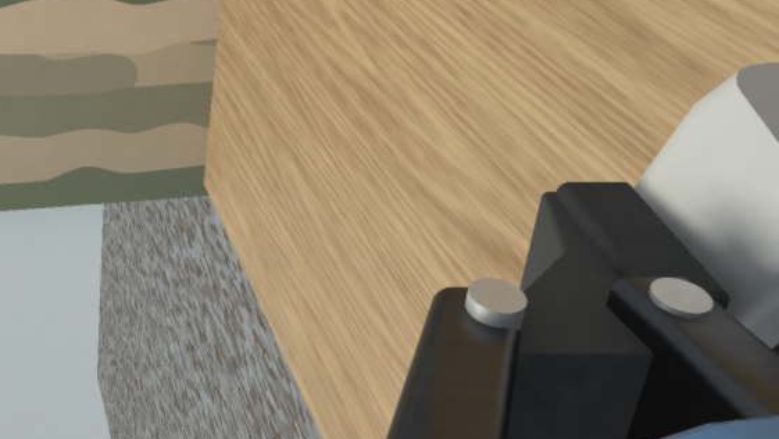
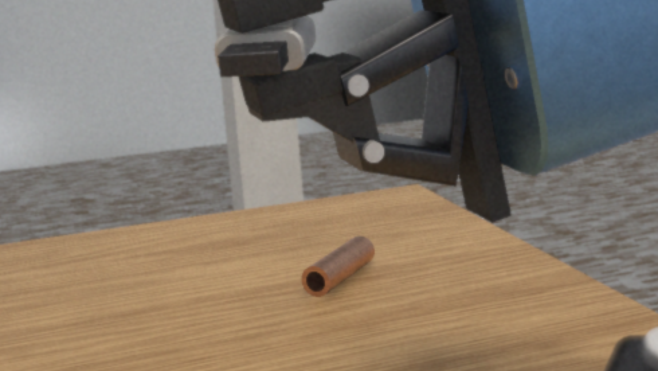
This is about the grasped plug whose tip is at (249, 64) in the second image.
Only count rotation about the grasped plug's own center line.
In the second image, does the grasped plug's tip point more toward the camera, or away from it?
toward
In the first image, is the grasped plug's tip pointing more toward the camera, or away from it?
away
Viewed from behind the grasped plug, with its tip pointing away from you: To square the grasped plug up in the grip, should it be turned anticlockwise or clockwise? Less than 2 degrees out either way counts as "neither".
clockwise
